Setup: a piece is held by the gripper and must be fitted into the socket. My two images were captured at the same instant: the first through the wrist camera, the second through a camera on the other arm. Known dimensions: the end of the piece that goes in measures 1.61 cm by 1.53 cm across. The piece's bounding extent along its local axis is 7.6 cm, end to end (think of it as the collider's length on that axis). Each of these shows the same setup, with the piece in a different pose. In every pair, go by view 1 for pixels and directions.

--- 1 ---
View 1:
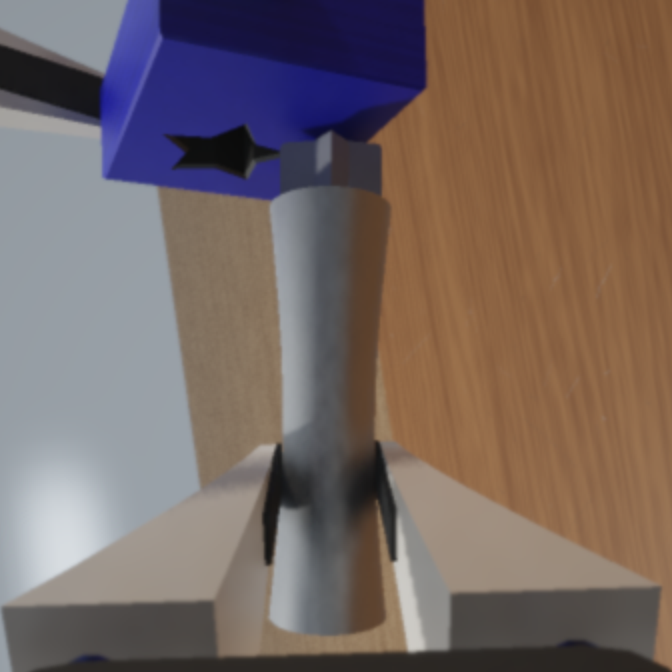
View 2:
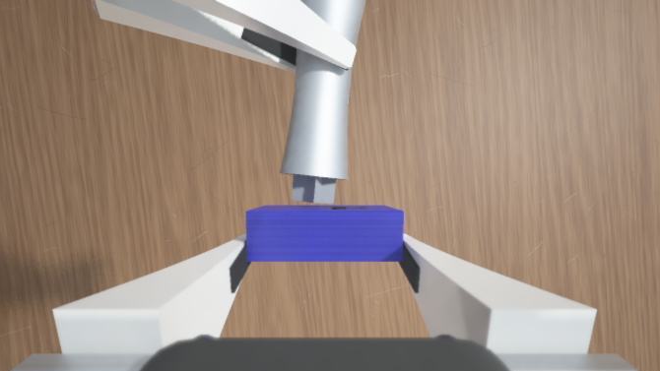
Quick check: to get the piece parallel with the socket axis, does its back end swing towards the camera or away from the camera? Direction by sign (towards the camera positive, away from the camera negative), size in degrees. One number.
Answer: 5
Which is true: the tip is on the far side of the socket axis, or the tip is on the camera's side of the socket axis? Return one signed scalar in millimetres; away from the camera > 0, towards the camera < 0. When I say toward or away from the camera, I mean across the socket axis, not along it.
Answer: -5.3
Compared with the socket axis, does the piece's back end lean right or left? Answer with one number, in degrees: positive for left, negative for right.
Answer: 2
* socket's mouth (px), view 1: [224, 153]
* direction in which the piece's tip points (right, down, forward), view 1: [0.01, -1.00, -0.08]

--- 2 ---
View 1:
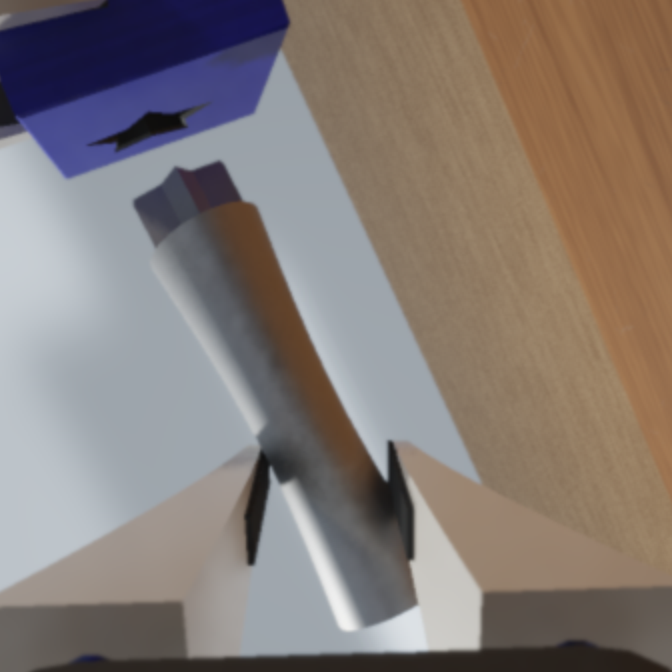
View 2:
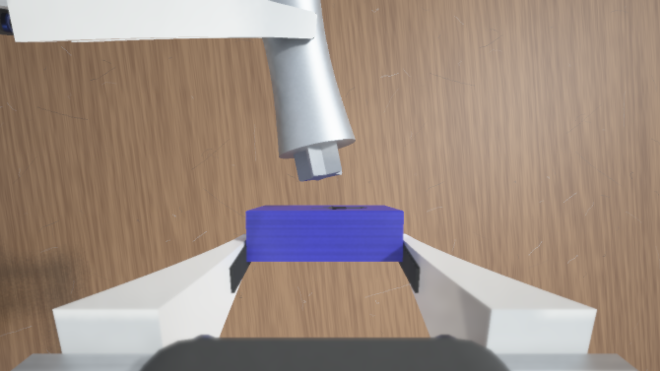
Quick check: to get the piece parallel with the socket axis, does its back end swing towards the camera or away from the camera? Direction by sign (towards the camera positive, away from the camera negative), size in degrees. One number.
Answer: -12
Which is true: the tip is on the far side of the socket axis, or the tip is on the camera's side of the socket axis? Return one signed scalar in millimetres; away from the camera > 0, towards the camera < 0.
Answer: -6.8
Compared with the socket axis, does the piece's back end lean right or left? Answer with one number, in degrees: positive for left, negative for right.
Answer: -6
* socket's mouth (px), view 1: [150, 128]
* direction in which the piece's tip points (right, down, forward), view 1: [-0.46, -0.89, -0.06]

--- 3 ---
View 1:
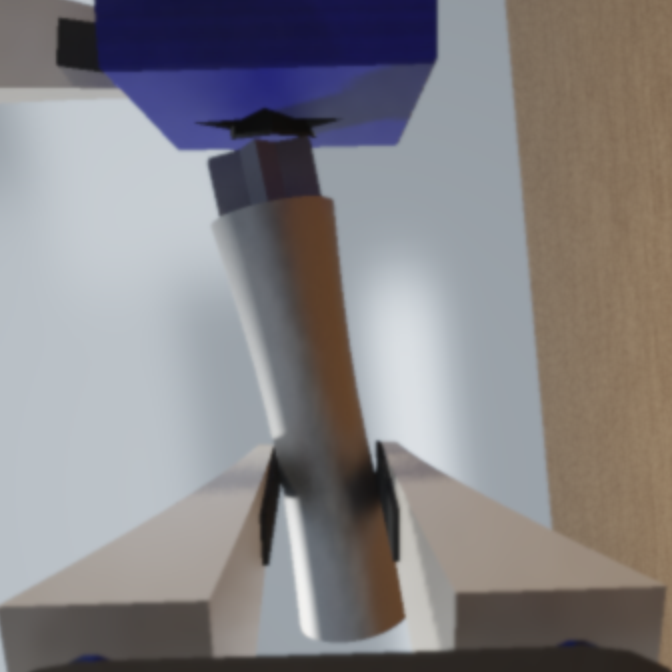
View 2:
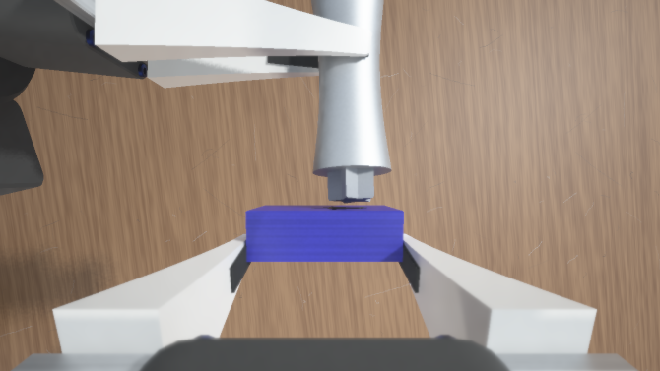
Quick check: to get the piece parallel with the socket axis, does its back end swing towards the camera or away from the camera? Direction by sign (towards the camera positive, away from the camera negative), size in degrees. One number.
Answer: -2
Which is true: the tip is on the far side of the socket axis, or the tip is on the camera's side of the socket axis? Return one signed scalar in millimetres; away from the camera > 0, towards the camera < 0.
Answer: 3.5
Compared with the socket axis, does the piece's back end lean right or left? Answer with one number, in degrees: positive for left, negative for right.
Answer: -10
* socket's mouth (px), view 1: [270, 126]
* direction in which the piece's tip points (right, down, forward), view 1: [-0.20, -0.96, -0.19]

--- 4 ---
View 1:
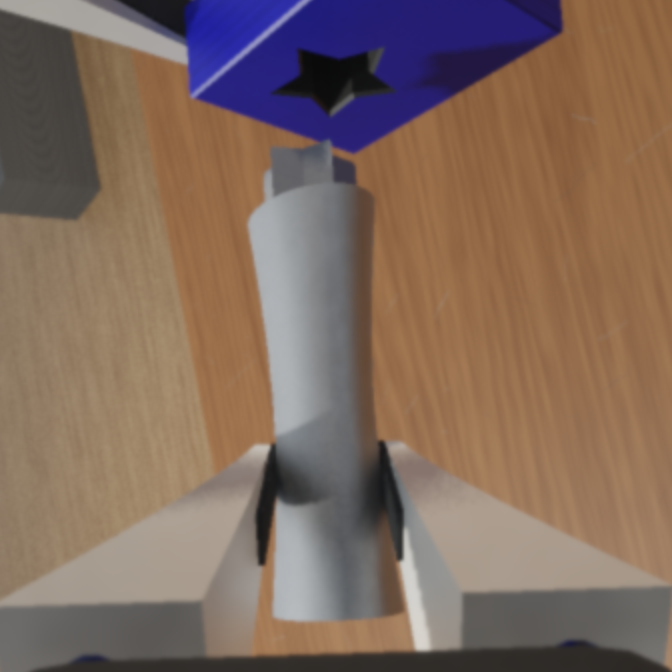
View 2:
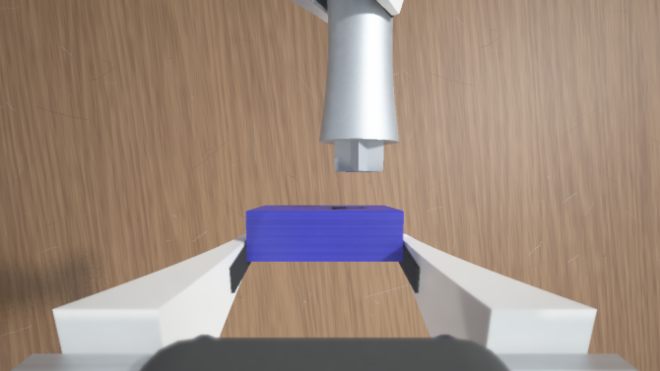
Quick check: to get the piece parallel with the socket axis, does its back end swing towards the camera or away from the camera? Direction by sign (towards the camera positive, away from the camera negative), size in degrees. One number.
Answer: 0
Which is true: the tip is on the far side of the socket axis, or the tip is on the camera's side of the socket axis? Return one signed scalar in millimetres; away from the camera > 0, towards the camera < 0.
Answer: 1.9
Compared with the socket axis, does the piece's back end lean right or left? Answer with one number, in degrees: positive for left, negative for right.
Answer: 0
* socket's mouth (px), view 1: [335, 81]
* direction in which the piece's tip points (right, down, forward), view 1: [-0.07, -1.00, 0.06]

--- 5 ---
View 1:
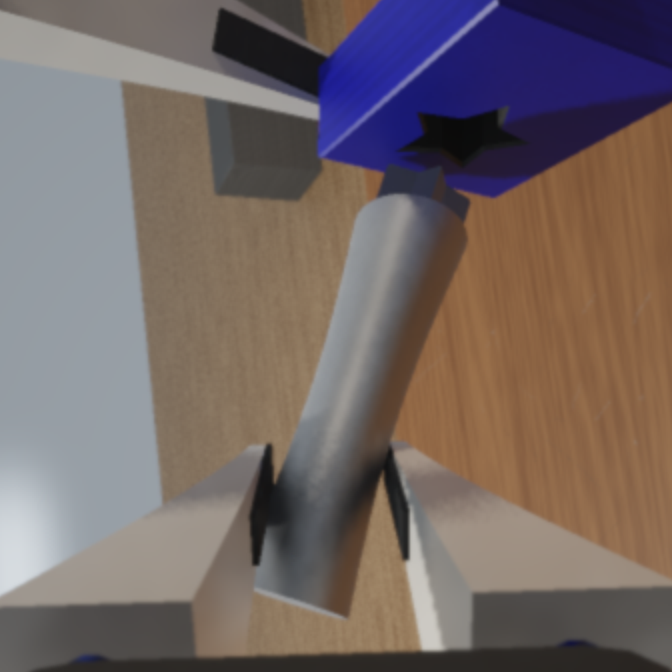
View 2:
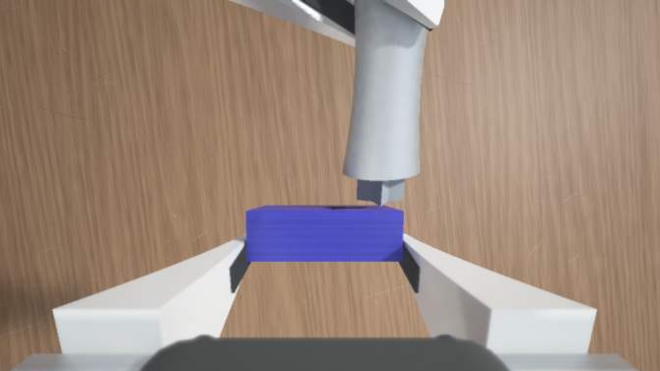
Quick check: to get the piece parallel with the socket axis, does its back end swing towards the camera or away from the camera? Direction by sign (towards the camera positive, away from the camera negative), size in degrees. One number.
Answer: -11
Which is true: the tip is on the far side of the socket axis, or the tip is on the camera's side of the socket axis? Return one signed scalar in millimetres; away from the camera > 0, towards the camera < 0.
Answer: 11.5
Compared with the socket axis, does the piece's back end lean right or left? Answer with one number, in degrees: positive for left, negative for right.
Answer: 16
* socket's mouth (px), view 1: [462, 137]
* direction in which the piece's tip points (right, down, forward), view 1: [0.31, -0.93, 0.18]

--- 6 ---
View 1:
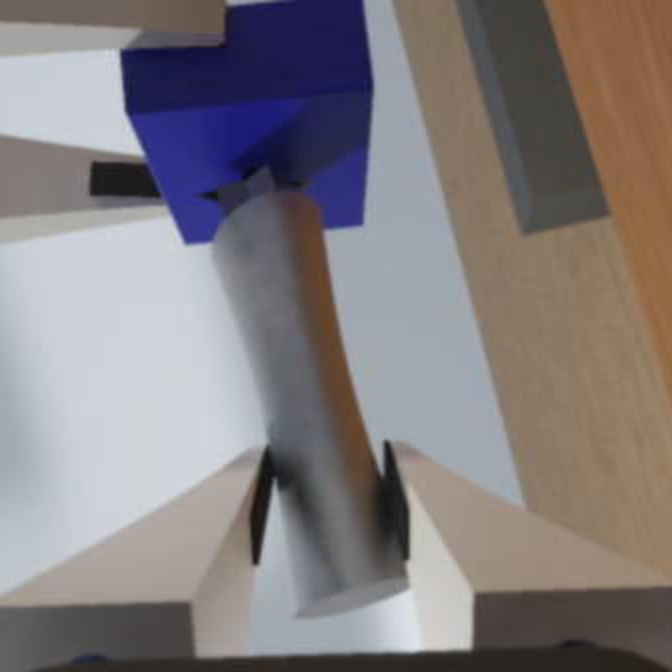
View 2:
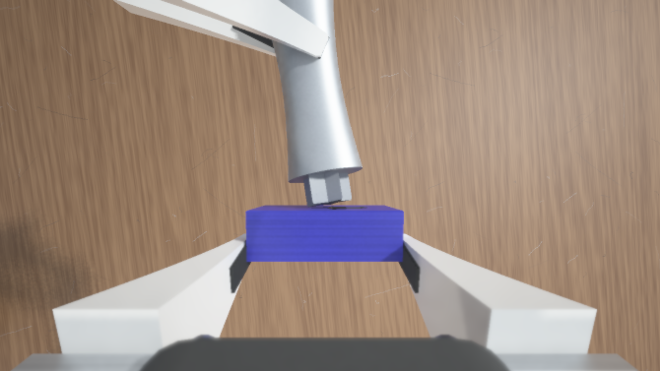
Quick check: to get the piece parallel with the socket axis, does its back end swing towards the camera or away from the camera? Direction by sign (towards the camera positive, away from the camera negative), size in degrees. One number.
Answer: -9
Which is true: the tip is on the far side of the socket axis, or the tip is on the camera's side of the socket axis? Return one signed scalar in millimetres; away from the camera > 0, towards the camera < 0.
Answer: -4.6
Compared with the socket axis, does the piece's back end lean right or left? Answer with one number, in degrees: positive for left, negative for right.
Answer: -7
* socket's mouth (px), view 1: [257, 197]
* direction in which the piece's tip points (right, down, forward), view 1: [-0.24, -0.94, 0.26]
